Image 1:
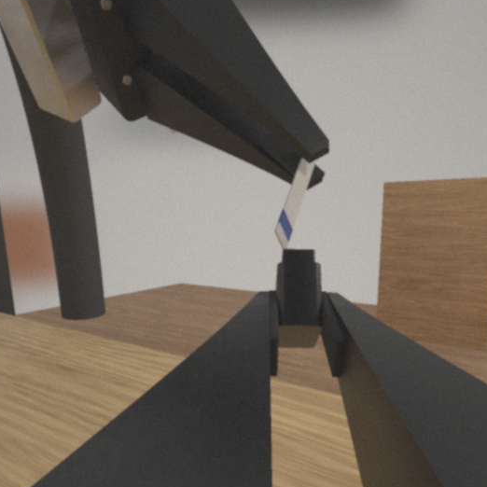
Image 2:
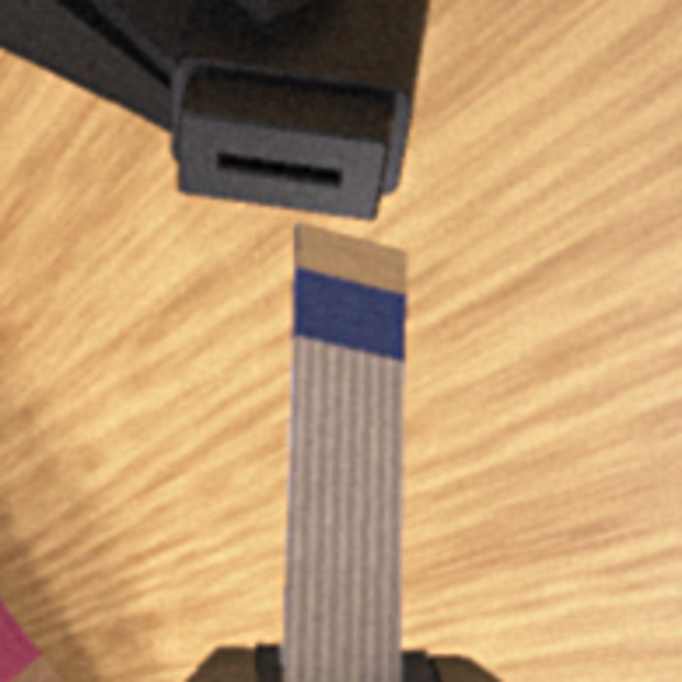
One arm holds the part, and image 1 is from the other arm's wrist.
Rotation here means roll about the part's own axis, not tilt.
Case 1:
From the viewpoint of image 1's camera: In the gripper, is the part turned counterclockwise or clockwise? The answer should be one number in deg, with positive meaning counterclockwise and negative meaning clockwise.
23
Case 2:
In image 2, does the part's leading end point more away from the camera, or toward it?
Away
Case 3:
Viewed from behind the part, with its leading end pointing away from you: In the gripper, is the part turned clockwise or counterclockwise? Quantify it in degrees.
Clockwise, 23°
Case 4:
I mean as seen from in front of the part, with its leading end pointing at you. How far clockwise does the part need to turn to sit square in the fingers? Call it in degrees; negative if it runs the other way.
23
